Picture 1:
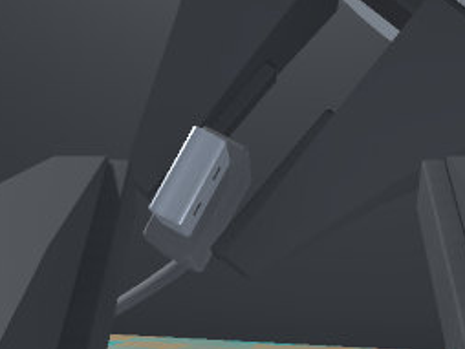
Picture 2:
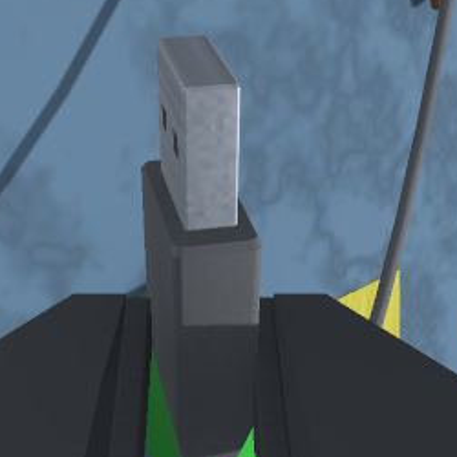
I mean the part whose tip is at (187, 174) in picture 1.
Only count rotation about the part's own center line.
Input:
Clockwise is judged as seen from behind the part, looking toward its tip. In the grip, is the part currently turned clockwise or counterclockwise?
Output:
clockwise
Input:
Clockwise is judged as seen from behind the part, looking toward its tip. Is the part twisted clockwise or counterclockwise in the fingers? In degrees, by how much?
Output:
11.5° clockwise
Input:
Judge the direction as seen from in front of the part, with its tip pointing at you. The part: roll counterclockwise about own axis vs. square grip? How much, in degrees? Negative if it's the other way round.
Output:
+11.5
